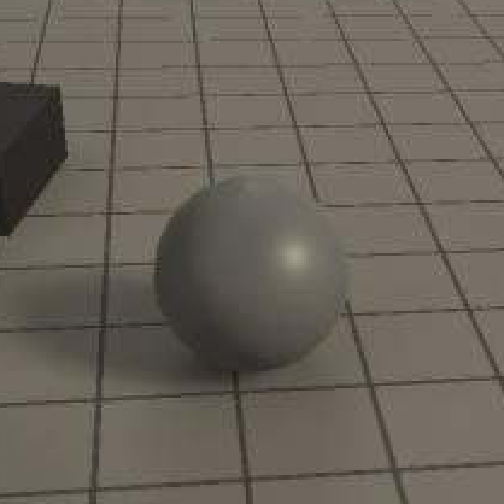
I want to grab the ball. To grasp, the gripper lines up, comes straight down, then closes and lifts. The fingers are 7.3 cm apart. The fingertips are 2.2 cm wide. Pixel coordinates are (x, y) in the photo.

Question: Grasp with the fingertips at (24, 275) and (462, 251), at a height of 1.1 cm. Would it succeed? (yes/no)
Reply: yes
